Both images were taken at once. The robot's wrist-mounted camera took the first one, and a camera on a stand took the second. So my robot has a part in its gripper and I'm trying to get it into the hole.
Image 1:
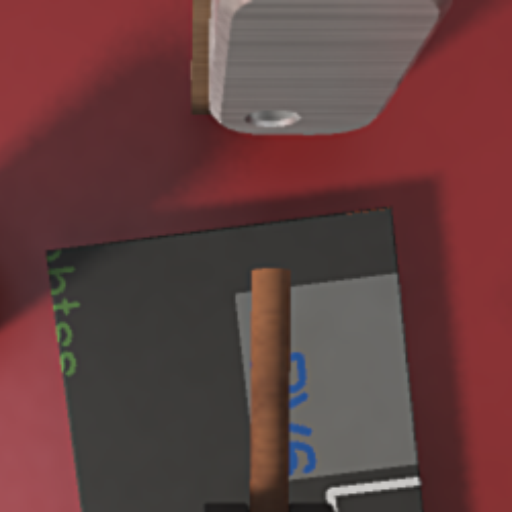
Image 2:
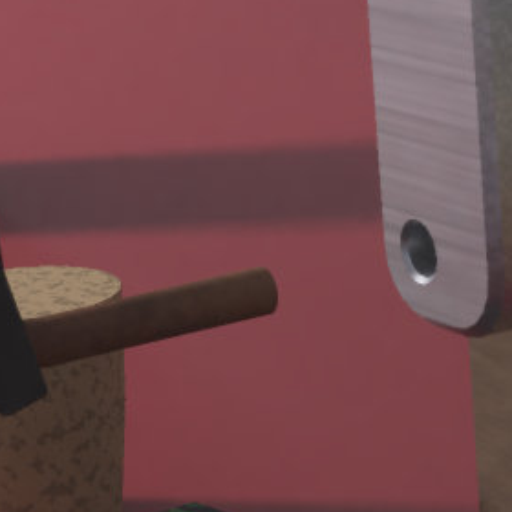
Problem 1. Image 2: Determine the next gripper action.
It's lined up and straight, so push it straight in.
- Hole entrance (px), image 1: (272, 118)
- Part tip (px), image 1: (271, 271)
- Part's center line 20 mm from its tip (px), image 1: (270, 389)
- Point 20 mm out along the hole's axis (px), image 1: (270, 240)
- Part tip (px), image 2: (265, 290)
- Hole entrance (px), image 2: (418, 251)
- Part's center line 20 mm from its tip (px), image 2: (138, 319)
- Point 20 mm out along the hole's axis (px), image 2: (296, 279)
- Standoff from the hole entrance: 25.1 mm
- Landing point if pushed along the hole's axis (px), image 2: (419, 254)
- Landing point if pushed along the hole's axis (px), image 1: (273, 119)

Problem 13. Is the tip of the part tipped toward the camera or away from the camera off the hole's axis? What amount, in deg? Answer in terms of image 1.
0.2° toward

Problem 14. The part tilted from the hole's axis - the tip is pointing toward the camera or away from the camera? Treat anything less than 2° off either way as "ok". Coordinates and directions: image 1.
ok
